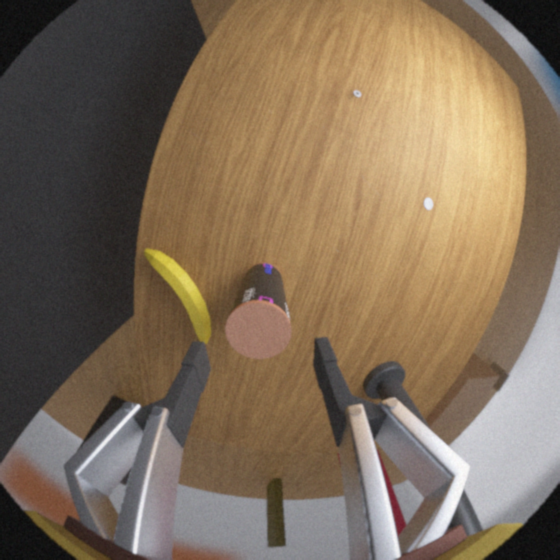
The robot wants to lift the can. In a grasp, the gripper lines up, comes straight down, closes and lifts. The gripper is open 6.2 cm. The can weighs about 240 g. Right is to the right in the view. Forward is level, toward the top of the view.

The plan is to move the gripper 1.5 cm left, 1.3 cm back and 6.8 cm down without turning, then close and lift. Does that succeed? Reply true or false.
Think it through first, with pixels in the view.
Open fingertips: [213, 320] and [282, 318]
Their height above the table: 11.3 cm
Way in: a finger hits the can at [284, 318].
Answer: false

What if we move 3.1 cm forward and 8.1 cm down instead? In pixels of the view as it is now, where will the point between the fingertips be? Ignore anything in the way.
[262, 267]

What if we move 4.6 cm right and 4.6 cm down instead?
[321, 317]
